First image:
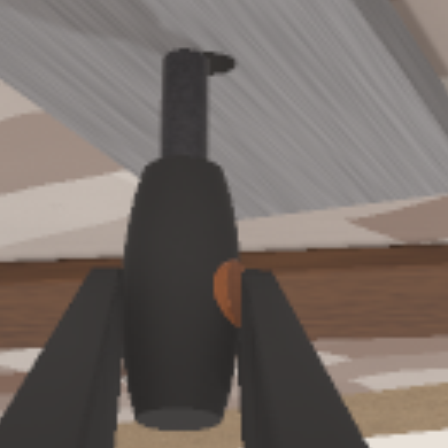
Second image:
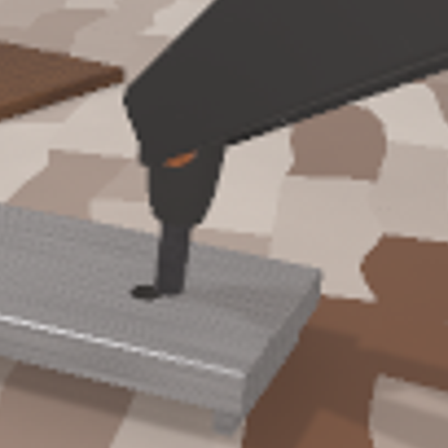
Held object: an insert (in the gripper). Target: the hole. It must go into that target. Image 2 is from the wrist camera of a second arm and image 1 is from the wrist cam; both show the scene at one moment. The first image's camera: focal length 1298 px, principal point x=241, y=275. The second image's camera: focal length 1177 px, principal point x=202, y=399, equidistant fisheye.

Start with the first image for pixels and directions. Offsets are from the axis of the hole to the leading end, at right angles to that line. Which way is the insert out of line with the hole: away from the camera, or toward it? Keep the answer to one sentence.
It is out of line toward the camera.
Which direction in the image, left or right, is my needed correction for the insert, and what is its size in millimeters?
Right, 2 mm
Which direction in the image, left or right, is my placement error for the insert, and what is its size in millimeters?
Left, 2 mm
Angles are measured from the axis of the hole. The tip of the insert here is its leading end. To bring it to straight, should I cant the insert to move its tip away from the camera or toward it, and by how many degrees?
Tip toward the camera, 5°
